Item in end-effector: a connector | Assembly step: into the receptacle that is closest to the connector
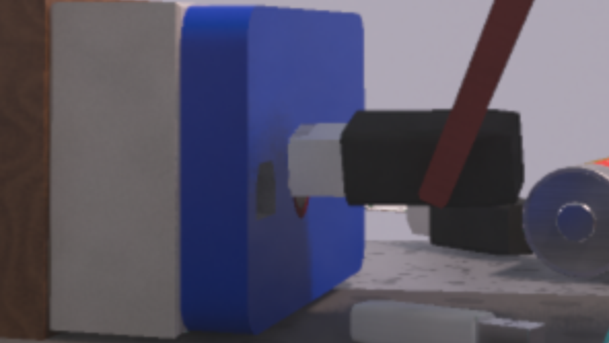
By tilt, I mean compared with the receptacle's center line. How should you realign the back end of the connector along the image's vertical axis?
Tilt it down
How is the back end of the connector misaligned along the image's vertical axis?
Tilted up
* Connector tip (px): (296, 157)
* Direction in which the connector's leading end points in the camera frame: [-0.93, 0.05, 0.36]
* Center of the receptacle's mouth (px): (265, 189)
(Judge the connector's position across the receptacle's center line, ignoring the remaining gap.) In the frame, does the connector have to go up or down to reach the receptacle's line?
It has to go down in the frame.
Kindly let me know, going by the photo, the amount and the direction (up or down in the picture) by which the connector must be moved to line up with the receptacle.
Down, 8 mm
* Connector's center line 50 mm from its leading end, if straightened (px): (516, 164)
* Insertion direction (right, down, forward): [-0.94, 0.01, 0.35]
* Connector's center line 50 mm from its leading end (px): (515, 157)
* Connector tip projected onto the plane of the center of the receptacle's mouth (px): (265, 156)
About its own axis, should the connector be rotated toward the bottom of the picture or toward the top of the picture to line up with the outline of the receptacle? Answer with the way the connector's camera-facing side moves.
Up
